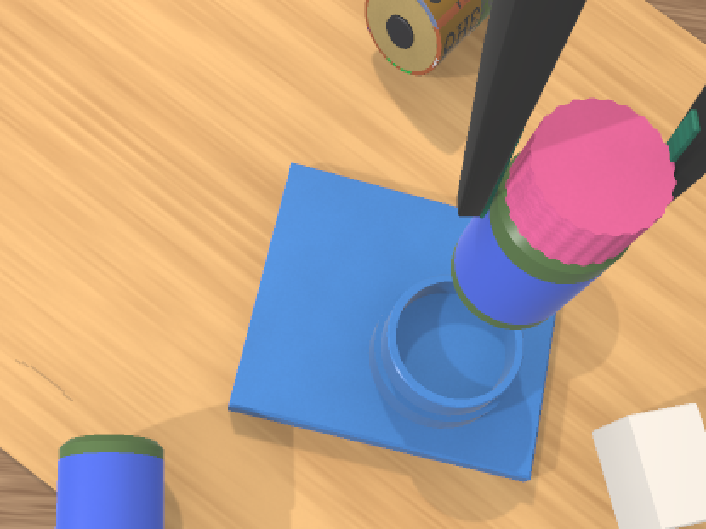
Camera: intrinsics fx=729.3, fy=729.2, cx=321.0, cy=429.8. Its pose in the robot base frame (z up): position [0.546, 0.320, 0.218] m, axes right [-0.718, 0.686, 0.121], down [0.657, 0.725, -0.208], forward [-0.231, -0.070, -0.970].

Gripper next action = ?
It's lined up and straight, so guide it straight in.

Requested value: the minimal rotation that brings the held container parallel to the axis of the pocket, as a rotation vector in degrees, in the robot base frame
[0, 0, 0]

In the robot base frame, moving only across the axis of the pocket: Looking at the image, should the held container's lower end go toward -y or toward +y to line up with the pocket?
+y

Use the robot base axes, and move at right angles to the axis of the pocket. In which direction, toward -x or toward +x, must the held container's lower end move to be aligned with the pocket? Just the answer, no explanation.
+x

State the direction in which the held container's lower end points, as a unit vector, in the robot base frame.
[0.00, 0.00, -1.00]
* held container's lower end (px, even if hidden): (506, 275)
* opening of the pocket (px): (456, 339)
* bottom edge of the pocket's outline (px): (459, 399)
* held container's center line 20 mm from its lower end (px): (540, 237)
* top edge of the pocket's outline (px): (454, 281)
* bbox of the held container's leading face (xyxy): [456, 228, 555, 324]
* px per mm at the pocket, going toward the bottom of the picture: 3.2
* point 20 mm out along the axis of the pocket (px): (479, 314)
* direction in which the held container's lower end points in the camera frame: [-0.12, 0.21, 0.97]
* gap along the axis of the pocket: 40.2 mm
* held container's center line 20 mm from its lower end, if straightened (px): (540, 237)
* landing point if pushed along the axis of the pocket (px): (456, 332)
